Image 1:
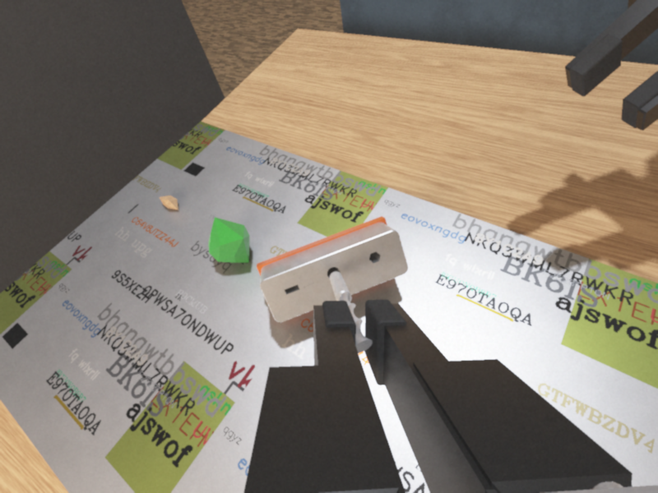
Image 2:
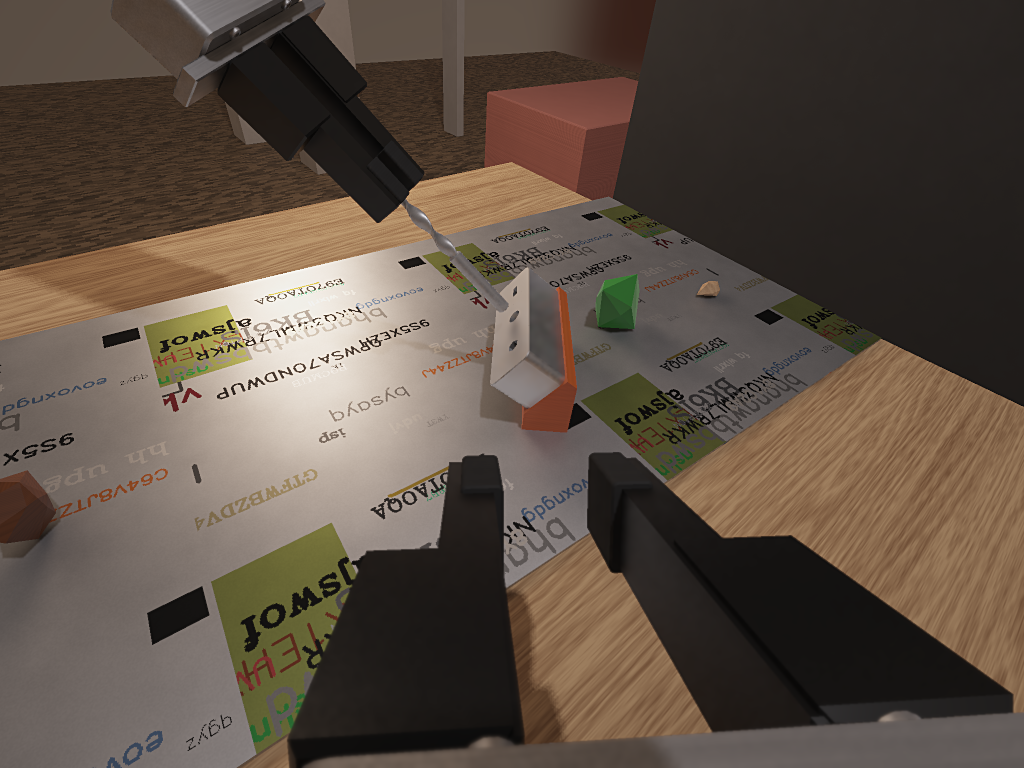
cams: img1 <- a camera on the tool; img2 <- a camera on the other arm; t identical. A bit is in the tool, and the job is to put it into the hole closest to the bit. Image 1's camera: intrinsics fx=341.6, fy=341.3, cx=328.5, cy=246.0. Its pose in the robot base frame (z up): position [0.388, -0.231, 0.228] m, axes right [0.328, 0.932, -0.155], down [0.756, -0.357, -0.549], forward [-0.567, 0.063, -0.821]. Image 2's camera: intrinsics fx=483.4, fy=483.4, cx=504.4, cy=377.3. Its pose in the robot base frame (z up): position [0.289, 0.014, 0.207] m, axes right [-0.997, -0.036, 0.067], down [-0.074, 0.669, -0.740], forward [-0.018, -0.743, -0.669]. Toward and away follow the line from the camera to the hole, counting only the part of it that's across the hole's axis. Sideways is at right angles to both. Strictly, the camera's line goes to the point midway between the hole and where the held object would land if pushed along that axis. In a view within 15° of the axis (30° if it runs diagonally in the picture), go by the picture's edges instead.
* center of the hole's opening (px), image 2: (514, 316)
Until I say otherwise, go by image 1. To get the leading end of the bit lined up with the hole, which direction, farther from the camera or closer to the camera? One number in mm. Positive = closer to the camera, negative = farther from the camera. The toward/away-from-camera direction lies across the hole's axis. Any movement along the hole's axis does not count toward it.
0
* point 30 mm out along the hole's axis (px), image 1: (343, 292)
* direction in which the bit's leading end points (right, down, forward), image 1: [-0.07, -0.15, 0.99]
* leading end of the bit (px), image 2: (504, 308)
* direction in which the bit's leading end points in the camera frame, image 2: [0.64, 0.61, 0.46]
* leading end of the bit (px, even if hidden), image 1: (335, 277)
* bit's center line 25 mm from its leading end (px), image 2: (475, 278)
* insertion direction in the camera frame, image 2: [0.75, 0.51, 0.42]
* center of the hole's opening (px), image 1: (333, 273)
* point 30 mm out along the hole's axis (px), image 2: (474, 286)
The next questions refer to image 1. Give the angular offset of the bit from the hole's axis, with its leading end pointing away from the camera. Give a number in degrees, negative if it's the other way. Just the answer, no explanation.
9
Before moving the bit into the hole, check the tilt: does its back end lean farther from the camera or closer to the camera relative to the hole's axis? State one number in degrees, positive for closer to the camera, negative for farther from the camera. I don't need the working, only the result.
9
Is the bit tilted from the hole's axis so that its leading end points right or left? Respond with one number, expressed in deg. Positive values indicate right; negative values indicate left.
2
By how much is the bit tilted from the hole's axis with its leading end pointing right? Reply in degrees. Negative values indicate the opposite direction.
2
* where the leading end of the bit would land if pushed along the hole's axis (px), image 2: (514, 316)
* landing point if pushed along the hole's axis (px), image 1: (333, 272)
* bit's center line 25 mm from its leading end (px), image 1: (340, 288)
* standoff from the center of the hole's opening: 8 mm
